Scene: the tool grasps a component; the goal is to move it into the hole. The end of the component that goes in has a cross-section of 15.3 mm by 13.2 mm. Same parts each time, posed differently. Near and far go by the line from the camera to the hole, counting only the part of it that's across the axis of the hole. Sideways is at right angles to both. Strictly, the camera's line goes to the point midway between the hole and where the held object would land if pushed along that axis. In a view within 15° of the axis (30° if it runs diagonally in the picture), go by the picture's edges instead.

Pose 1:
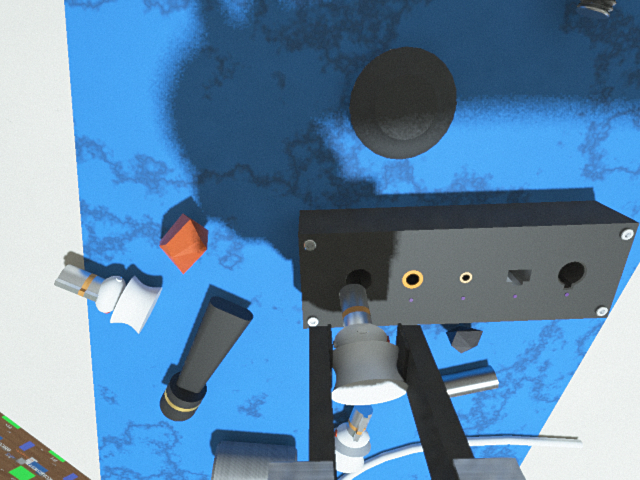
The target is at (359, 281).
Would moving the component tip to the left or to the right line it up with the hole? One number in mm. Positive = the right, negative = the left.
4.5
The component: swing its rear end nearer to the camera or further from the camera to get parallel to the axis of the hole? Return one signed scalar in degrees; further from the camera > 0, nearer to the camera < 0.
-21
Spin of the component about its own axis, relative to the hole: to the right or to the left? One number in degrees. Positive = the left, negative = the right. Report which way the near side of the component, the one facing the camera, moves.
-2
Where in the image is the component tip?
(352, 291)
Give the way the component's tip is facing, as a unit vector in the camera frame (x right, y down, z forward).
[-0.09, -0.72, 0.69]
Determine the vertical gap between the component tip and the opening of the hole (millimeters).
9.4 mm

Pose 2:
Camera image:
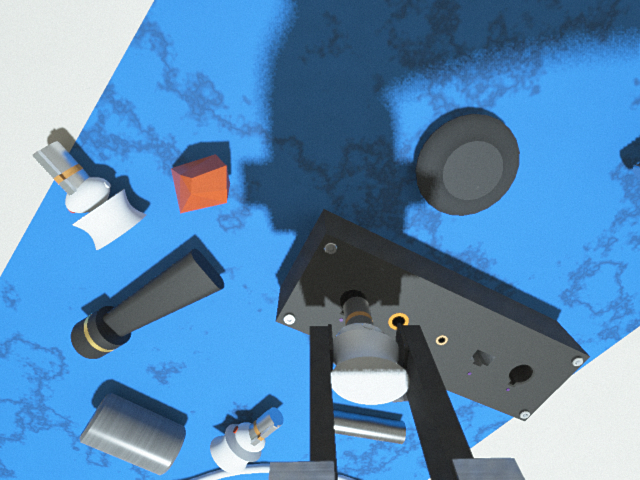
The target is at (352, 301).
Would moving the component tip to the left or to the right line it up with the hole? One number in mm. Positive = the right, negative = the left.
-1.2
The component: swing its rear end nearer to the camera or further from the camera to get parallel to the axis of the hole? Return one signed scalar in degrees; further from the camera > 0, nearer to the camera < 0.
0
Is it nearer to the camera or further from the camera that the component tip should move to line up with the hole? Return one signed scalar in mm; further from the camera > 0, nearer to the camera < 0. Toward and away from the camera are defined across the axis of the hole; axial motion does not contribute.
-2.2
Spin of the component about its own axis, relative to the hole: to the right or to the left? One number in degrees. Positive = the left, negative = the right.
14
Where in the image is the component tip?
(356, 307)
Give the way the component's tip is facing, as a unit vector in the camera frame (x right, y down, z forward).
[-0.02, -0.42, 0.91]
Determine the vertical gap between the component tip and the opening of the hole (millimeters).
2.0 mm

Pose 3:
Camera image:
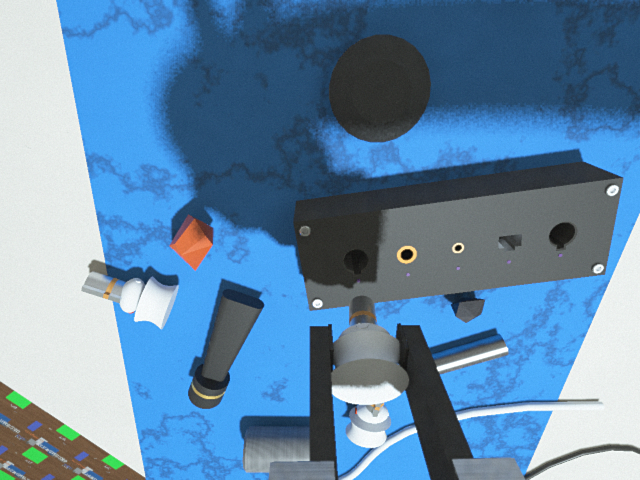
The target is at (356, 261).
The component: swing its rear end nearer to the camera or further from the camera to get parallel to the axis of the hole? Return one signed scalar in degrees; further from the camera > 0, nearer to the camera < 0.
-1
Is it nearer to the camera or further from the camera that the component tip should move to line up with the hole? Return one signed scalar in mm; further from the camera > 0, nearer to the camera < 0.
-13.3
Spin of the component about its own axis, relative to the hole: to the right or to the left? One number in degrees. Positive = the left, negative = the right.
1
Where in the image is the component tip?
(361, 305)
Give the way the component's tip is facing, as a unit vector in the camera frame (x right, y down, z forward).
[0.05, -0.45, 0.89]
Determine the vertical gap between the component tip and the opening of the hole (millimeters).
23.0 mm

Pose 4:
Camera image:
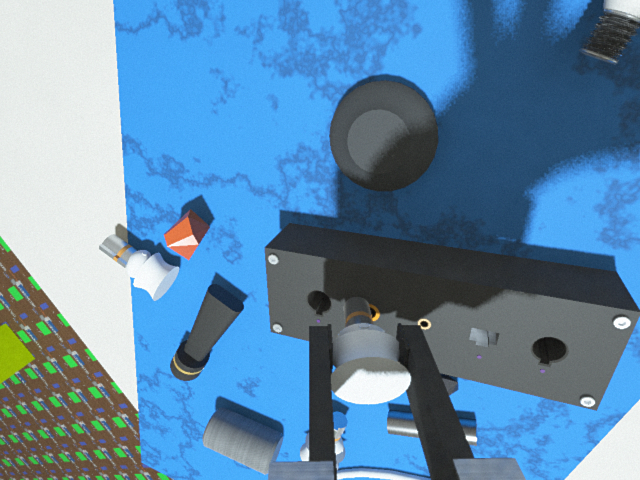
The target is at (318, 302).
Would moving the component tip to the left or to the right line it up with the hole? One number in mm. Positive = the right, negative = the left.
-18.4
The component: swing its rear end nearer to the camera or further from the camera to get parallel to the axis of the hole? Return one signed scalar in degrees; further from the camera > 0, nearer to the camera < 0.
10
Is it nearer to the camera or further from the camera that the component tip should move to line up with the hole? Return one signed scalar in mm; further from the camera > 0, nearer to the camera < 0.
10.9
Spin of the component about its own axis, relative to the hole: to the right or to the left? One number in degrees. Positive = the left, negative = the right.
0
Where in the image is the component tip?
(356, 307)
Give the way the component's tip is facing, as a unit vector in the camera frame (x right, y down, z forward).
[-0.02, -0.42, 0.91]
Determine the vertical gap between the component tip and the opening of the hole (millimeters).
2.4 mm

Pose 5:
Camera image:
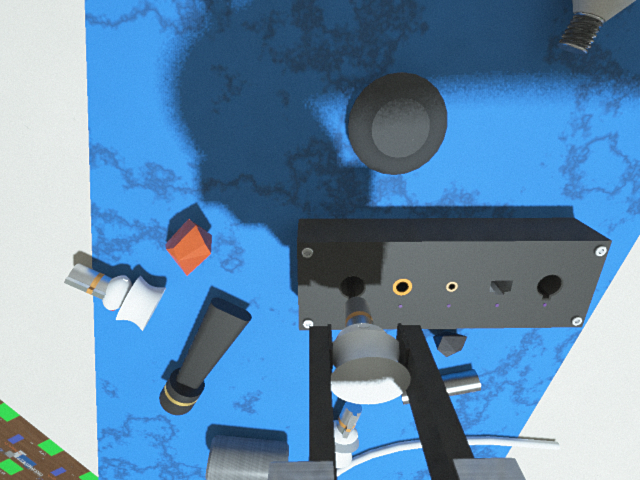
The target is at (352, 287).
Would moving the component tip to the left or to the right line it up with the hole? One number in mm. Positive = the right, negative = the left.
0.0
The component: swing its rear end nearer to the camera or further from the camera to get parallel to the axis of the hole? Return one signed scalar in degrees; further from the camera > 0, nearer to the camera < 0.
0
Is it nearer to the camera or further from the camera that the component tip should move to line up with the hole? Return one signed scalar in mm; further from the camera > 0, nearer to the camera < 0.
0.0
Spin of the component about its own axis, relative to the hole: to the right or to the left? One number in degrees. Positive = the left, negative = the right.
0
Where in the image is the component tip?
(356, 307)
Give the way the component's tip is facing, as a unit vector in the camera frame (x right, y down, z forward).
[-0.02, -0.42, 0.91]
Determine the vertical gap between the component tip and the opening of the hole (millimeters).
18.8 mm

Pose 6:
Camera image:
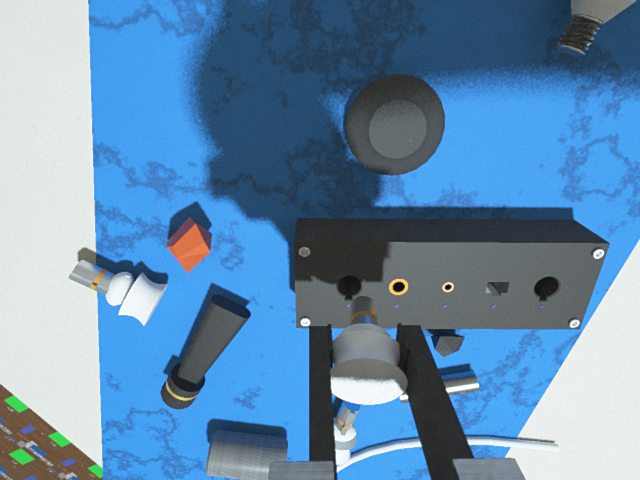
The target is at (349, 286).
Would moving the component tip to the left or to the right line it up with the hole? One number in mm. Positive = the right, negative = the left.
-5.8
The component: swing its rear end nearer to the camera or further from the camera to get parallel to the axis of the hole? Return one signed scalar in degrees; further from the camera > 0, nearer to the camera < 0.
0
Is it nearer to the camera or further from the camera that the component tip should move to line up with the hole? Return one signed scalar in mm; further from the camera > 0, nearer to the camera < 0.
0.8
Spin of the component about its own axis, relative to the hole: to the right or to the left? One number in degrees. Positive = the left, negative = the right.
0
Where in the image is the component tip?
(363, 306)
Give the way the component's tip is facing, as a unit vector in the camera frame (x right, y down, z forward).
[0.07, -0.44, 0.89]
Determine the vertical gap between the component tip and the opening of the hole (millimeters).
21.1 mm
